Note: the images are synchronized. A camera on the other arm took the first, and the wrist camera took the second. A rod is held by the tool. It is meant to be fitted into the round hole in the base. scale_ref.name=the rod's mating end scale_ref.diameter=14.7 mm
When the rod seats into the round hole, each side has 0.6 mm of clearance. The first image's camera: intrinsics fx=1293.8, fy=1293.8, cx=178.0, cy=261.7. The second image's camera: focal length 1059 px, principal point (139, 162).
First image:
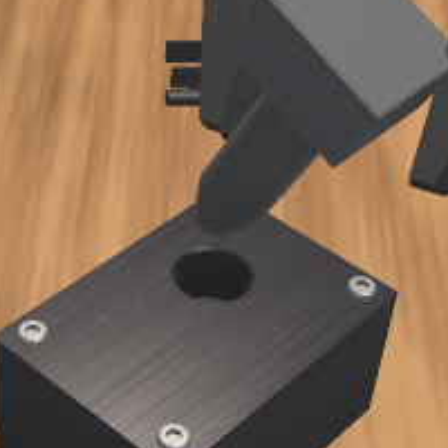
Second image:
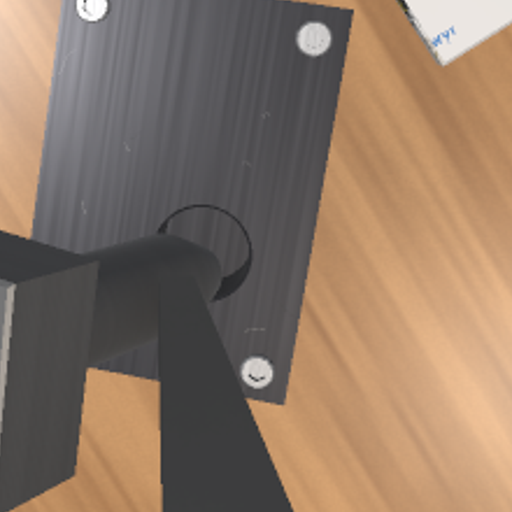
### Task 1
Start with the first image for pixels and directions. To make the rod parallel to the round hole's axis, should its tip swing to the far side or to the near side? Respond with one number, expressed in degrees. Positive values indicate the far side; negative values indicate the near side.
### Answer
-14

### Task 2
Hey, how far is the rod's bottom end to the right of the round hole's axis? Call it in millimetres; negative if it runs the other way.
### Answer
-1.0

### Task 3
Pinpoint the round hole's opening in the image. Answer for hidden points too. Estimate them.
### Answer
(212, 274)

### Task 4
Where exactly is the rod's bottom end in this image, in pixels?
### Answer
(214, 217)

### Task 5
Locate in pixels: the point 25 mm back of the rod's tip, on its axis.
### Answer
(271, 147)

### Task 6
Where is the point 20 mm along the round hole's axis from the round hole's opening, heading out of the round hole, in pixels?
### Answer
(221, 198)

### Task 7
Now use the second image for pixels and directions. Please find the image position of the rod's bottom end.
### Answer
(197, 272)

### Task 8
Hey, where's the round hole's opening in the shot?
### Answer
(202, 253)

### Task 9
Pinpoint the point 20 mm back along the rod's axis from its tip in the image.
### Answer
(123, 296)

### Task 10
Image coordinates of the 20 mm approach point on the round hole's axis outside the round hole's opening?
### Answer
(189, 283)

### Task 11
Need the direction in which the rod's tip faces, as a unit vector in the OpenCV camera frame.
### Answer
[0.56, -0.09, 0.82]

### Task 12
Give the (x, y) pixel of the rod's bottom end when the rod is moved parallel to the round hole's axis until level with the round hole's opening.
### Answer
(206, 250)

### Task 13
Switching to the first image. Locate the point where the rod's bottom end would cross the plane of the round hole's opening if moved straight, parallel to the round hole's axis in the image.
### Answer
(208, 274)

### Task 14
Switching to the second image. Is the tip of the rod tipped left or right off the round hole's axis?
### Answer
right

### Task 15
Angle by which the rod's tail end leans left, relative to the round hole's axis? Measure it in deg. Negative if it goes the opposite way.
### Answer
+25
